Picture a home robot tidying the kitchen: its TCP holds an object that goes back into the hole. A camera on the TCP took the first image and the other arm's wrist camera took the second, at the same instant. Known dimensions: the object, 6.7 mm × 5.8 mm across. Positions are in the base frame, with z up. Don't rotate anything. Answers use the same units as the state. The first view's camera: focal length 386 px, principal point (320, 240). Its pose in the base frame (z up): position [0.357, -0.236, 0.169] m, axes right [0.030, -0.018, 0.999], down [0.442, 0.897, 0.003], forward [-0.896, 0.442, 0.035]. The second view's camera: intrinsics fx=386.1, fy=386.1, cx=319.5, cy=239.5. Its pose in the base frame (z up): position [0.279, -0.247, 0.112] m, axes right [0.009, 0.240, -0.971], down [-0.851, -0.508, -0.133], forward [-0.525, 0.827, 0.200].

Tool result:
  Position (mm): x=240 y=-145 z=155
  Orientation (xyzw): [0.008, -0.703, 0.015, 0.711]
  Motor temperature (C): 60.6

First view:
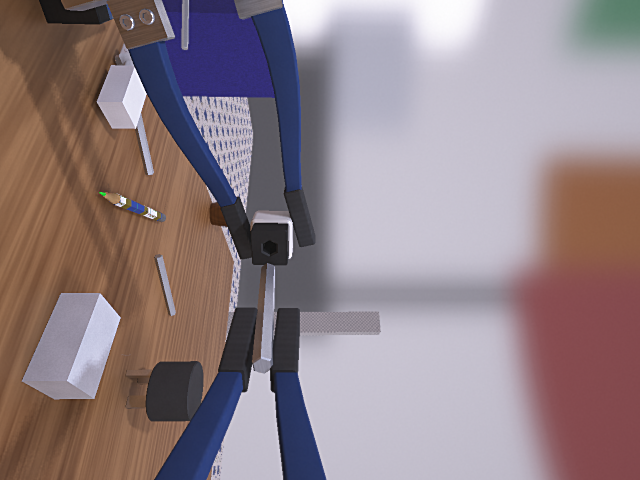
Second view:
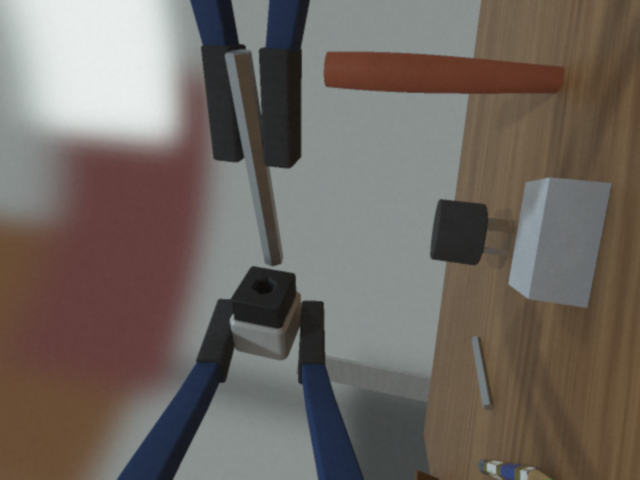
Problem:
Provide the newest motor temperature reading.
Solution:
60.6 C

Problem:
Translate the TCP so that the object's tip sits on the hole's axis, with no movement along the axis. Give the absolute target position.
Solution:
x=239 y=-154 z=156
